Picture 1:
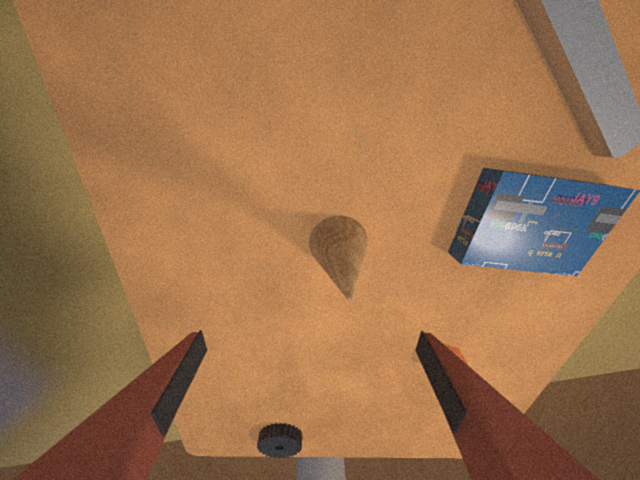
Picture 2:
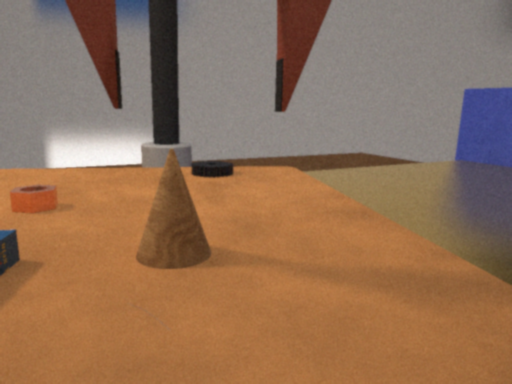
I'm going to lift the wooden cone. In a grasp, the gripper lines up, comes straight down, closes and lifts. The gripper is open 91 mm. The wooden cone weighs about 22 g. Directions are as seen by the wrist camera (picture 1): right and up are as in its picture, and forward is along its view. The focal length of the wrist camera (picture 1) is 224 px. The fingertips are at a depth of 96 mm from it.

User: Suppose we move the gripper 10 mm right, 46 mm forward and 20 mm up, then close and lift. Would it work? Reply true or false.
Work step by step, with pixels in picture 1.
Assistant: Open fingertips: [257, 275] and [401, 276]
Their height above the table: 37 mm
Way in: clear.
The fingers overlap it by 28 mm from their tips.
Width at the pads: 20 mm
Once gripped, the pads press on it about 20° from head-on.
Weight: about 22 g
Center of mass: [340, 254], 4 mm horizontally from the middle of where it's gripped
The pads can hold that.
Answer: true
